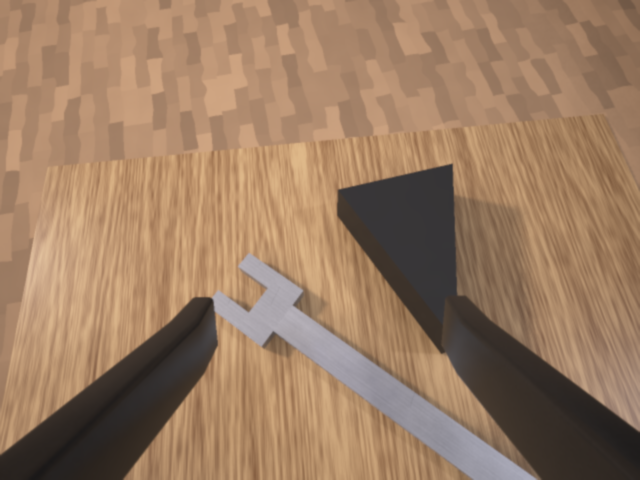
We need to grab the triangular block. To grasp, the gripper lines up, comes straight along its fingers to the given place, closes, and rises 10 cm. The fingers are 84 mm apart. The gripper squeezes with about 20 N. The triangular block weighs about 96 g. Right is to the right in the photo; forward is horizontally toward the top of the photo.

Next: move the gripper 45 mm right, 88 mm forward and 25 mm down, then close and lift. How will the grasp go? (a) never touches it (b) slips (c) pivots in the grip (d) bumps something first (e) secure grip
a

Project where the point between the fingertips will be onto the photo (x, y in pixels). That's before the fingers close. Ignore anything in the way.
(417, 158)

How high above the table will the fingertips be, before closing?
56 mm
